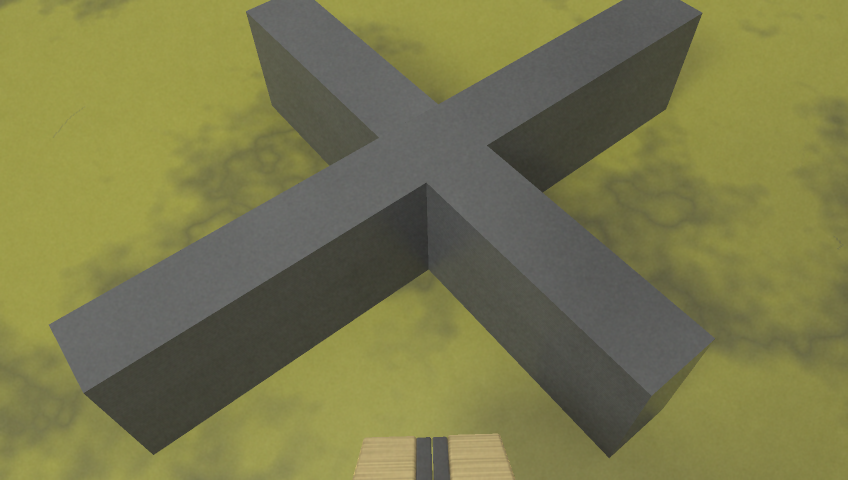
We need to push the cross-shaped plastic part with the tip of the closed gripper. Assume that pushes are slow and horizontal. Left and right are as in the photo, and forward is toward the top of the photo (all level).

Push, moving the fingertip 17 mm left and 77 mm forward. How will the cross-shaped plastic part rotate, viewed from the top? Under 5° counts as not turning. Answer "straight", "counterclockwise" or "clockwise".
clockwise

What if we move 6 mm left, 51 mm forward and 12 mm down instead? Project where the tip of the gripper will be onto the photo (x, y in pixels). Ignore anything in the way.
(406, 250)

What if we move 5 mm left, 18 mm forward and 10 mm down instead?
(405, 385)

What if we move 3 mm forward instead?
(434, 441)
